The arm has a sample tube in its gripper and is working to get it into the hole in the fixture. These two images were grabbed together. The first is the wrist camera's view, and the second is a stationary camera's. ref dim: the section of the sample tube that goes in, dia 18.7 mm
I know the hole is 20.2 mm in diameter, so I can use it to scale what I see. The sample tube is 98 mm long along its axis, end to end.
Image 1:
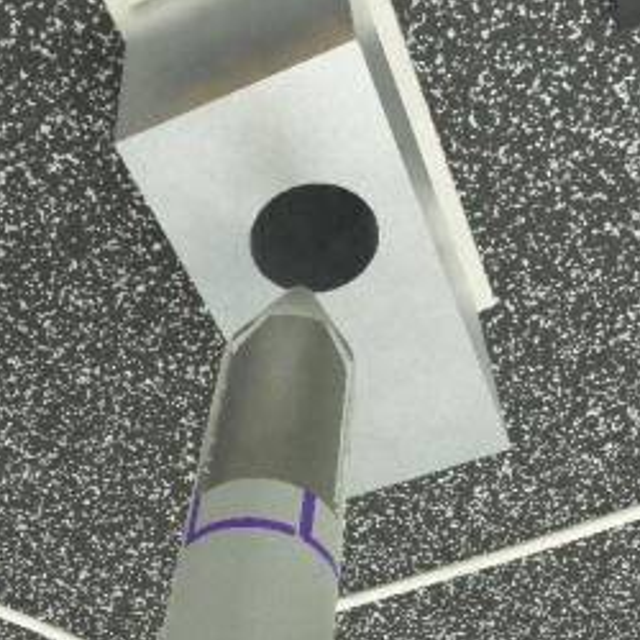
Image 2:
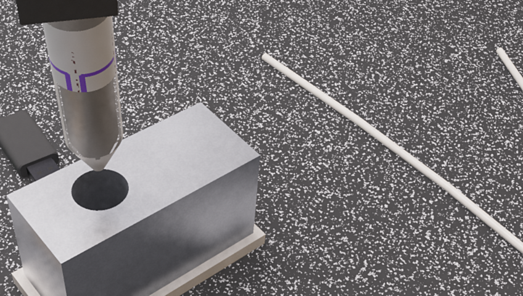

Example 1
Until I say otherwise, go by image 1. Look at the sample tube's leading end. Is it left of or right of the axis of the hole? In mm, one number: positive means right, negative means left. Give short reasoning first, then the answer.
Tip at [299, 299], hole at [314, 240]
Gap along the axis ≈ 14.9 mm
Pushed straight in, it lands at [295, 241]
Its miss has a component of 18.9 px left
Scale that way ≈ 6.47 px/mm
Offset = 18.9 / 6.47 = 2.9 mm
So: -2.9

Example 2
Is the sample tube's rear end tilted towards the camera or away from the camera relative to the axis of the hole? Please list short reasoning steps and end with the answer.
Tip at [299, 299]
50 mm back along its center line: [261, 546]
If it were straight, that would be at [320, 556]
The difference has a component of 12.6 px towards the camera
At about 5.58 px/mm, that's 12.6 / 5.58 = 2.3 mm
Its rear end leans asin(2.3 / 50) = 3° that way, so its tip points away from the camera
So: Towards

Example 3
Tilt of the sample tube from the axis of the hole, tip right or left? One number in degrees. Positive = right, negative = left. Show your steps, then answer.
Tip at [299, 299]
50 mm back along its center line: [261, 546]
If it were straight, that would be at [320, 556]
The difference has a component of 57.0 px left
At about 8.51 px/mm, that's 57.0 / 8.51 = 6.7 mm
Its rear end leans asin(6.7 / 50) = 8° that way, so its tip points right
So: 8
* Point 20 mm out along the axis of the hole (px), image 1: [322, 320]
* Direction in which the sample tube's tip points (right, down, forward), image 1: [0.14, -0.71, 0.69]
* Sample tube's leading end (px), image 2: [98, 165]
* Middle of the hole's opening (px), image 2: [100, 189]
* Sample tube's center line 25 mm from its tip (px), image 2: [91, 118]
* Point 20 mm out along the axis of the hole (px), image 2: [95, 149]
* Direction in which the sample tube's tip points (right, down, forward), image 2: [-0.08, 0.61, 0.79]
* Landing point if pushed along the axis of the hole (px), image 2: [101, 195]

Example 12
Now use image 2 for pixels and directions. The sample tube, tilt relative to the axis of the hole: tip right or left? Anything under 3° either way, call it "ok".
ok

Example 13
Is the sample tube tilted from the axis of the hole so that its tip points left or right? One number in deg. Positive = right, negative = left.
1

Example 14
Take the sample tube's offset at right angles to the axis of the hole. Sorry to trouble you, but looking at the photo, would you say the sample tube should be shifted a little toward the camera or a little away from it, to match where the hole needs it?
away

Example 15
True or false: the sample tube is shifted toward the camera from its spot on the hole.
True
